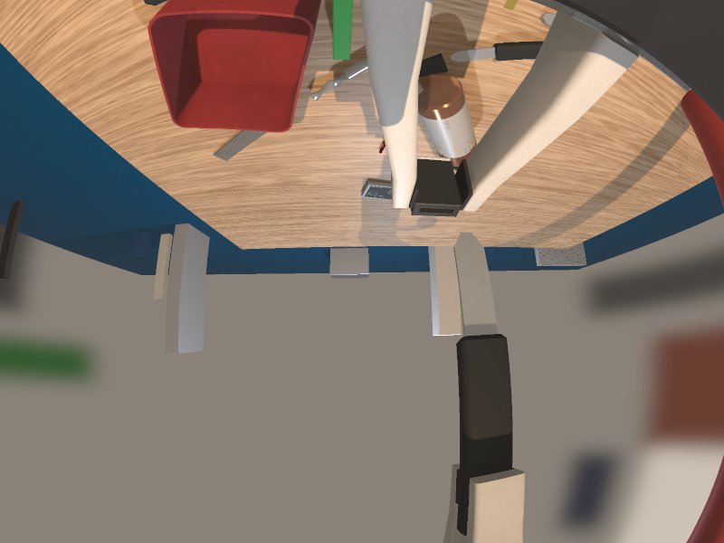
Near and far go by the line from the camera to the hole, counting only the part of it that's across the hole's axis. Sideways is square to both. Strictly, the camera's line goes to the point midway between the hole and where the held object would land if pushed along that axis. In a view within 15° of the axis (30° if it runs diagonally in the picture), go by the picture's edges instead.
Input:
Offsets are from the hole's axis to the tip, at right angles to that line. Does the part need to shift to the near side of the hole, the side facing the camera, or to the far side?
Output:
near
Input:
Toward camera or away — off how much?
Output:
5.0 mm away from the camera.
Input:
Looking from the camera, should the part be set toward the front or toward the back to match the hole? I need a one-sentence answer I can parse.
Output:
It should be set toward the front.
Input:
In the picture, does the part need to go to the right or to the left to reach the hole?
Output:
It needs to go to the left.
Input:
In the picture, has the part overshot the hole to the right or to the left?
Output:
It has overshot to the right.
